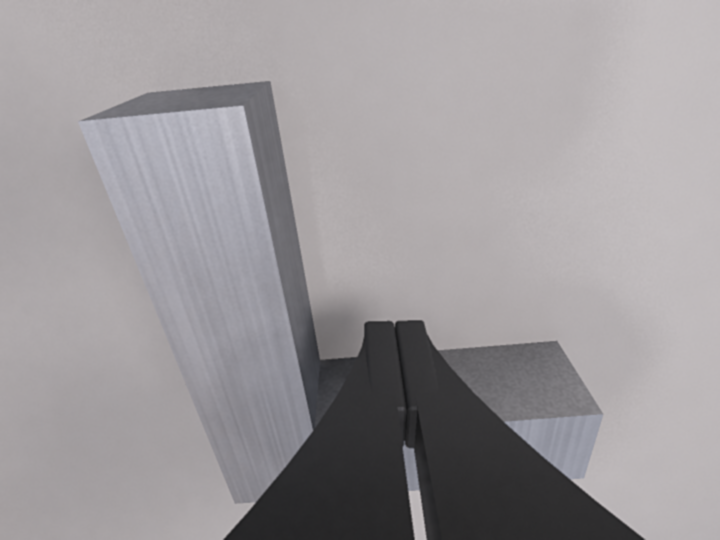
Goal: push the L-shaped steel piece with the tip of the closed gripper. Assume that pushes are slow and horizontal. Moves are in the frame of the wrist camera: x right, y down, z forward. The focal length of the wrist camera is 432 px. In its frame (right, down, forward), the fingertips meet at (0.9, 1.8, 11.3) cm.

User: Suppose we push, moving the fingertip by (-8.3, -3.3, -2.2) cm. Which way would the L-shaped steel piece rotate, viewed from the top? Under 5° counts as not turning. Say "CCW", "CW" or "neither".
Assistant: CCW

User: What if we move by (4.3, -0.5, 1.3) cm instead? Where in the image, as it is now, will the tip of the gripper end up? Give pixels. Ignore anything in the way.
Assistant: (536, 314)
